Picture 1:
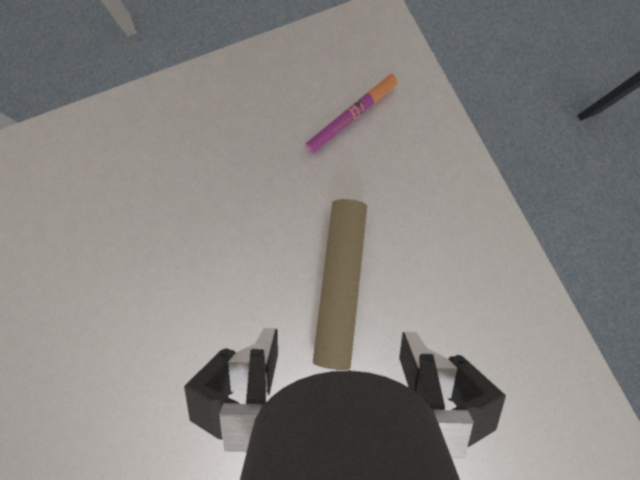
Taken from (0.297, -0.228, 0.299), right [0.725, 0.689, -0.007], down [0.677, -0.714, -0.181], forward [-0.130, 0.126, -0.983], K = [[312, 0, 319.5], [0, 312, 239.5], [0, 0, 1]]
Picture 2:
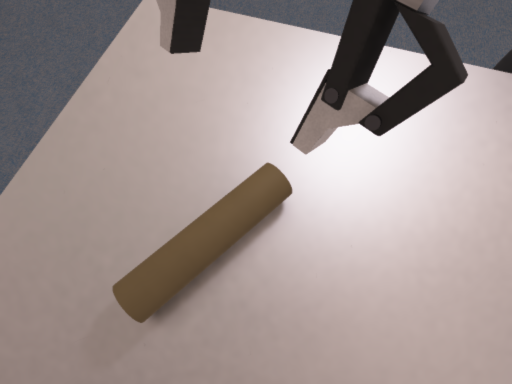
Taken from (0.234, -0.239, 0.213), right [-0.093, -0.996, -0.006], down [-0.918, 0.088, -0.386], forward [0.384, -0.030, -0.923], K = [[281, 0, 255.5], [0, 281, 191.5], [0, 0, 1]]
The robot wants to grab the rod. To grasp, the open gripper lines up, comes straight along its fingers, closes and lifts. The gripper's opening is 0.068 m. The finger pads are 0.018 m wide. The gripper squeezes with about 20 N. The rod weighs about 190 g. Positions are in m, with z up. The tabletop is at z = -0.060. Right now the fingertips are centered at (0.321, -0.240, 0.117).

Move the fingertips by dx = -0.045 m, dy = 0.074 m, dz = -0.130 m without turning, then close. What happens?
The fingers miss it, and close on air.

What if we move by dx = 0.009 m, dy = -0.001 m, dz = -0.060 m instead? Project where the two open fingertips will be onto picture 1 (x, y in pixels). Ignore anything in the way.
(297, 340) and (389, 342)

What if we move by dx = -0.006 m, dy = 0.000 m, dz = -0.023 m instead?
(276, 330) and (384, 333)

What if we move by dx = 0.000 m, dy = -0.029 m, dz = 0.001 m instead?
(240, 381) and (366, 385)

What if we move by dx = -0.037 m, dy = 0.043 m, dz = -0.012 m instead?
(288, 244) and (396, 247)

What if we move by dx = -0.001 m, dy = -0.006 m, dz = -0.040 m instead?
(279, 337) and (378, 340)

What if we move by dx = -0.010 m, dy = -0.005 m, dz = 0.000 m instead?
(259, 334) and (381, 337)

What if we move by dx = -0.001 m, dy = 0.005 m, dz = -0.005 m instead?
(283, 332) and (401, 335)

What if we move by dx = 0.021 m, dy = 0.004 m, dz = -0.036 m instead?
(312, 351) and (415, 354)
